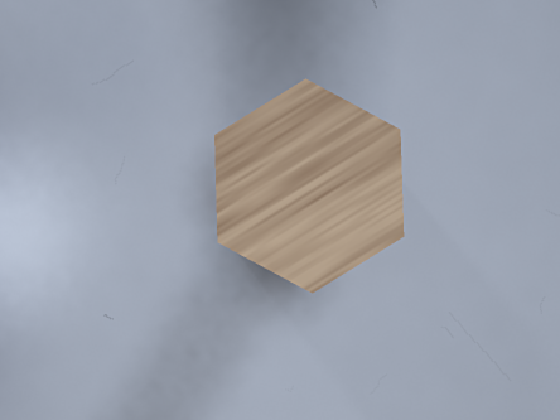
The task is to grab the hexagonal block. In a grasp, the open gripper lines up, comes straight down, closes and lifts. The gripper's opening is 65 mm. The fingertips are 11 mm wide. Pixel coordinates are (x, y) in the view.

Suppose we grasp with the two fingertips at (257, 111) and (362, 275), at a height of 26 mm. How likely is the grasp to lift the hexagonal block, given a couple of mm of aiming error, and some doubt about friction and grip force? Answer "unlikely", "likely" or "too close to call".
likely
